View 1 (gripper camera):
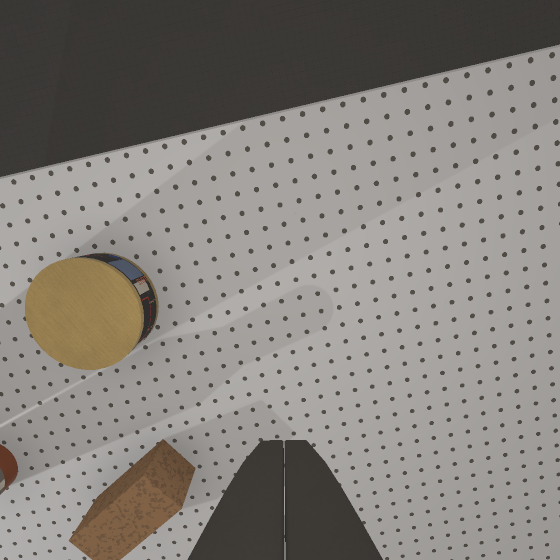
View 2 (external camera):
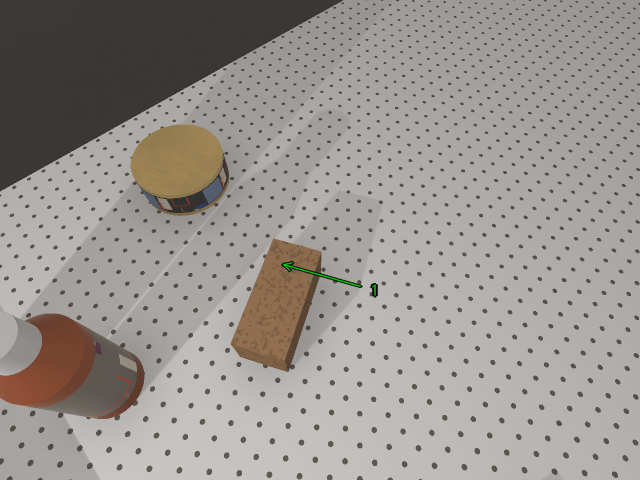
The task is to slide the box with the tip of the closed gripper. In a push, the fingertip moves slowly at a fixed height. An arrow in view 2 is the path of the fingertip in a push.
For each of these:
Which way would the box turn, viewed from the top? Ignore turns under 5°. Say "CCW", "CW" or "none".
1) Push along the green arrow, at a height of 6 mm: CCW
